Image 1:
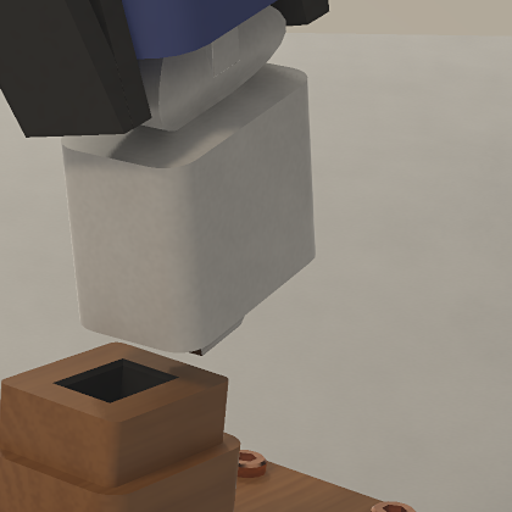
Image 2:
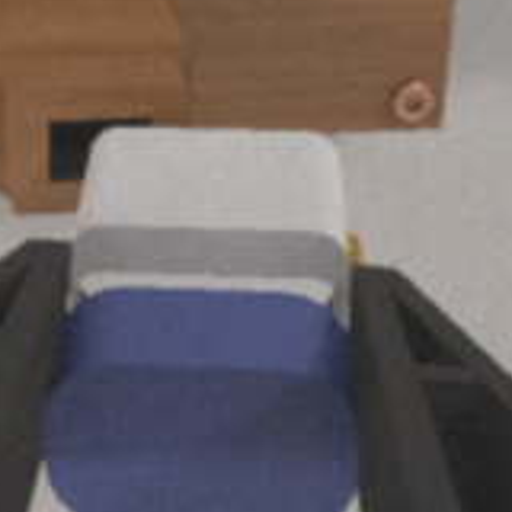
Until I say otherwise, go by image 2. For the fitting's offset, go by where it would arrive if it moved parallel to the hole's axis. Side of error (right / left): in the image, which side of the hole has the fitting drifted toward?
Right

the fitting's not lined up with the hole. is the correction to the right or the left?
to the left

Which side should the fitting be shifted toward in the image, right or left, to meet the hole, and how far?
Left, 12 mm

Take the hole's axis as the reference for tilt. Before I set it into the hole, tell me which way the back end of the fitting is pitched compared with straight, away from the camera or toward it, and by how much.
Toward the camera by 5°

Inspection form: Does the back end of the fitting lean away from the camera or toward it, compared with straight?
The back end leans 5° toward the camera.

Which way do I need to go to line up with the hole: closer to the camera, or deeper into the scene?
Closer to the camera.

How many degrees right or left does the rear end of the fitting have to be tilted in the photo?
13° right.

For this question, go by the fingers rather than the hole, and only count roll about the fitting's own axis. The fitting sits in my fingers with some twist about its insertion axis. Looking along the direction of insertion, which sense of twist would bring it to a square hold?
Clockwise

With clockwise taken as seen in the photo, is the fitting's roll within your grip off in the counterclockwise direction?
Yes

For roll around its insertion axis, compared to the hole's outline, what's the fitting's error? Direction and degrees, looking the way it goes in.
Counterclockwise 3°

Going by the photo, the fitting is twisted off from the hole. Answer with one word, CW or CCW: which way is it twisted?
CCW

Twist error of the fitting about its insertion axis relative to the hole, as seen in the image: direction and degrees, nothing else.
counterclockwise 3°
